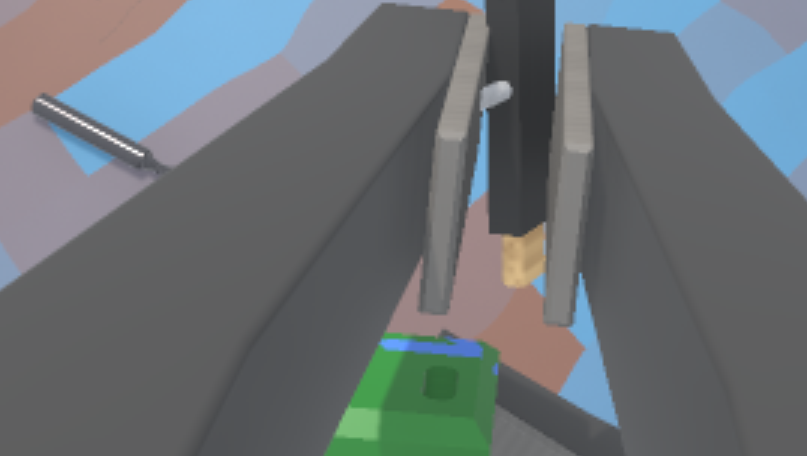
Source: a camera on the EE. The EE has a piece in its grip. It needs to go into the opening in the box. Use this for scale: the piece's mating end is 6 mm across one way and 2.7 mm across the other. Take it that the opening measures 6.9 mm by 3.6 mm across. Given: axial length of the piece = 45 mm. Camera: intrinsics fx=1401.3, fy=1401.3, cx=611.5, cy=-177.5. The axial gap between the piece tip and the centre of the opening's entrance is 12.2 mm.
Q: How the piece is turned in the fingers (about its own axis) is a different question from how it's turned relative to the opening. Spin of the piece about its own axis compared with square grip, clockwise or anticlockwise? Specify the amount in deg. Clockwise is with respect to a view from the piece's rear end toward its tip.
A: Clockwise, 26 deg
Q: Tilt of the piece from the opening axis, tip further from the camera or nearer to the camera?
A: Nearer
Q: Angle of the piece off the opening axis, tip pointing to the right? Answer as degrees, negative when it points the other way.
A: 7
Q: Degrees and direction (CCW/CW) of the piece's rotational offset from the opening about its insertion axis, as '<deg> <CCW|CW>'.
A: 25 CW
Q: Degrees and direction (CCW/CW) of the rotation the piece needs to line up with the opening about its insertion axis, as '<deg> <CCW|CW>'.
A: 25 CCW
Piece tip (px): (524, 277)
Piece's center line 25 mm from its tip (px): (521, 36)
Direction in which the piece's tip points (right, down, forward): [0.01, 1.00, 0.03]
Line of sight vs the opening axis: 62 deg
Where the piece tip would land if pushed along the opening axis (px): (511, 388)
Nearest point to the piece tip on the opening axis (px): (452, 271)
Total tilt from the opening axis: 8 deg
